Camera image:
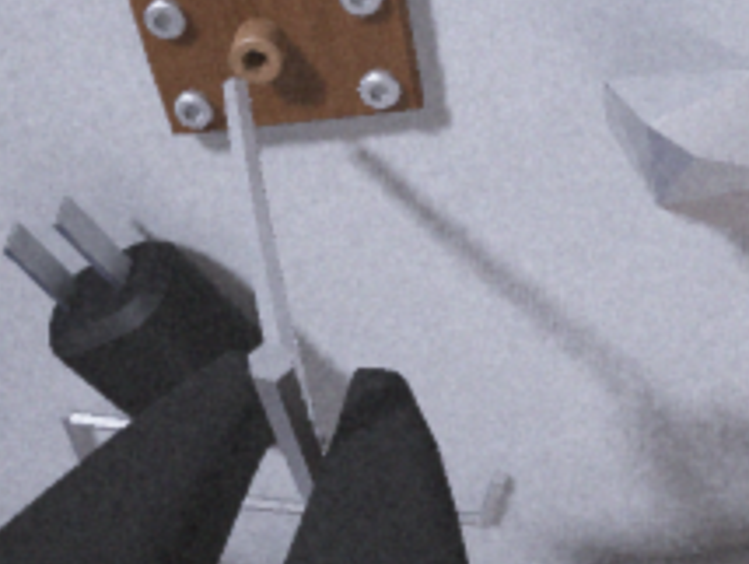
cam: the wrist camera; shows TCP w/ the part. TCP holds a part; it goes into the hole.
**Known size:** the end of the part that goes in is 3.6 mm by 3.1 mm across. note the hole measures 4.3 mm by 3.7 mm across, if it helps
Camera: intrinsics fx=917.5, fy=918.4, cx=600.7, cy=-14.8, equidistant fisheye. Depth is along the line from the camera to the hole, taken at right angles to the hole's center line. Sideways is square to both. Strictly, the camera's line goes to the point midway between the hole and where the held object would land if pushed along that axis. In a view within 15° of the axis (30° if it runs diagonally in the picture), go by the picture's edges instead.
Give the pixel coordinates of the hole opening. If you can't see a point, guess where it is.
(255, 62)

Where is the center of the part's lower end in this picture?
(235, 86)

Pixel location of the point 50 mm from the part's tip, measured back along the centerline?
(297, 416)

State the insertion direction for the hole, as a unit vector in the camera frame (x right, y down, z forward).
[-0.16, -0.47, 0.87]

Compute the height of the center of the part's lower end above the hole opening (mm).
3.4 mm

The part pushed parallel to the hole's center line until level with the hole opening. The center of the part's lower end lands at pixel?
(239, 72)

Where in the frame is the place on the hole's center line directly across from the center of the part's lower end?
(251, 76)

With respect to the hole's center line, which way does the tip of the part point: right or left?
Left

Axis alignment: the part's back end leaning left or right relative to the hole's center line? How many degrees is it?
Right, 15 degrees

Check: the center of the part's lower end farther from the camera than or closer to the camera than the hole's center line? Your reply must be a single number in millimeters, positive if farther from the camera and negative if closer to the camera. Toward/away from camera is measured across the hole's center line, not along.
+2.3

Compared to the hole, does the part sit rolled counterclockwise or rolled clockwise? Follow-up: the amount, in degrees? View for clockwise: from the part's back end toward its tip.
Hard to tell from this view: somewhere between 30 degrees clockwise and 7 degrees counterclockwise. I'd look again from closer, or from another side.
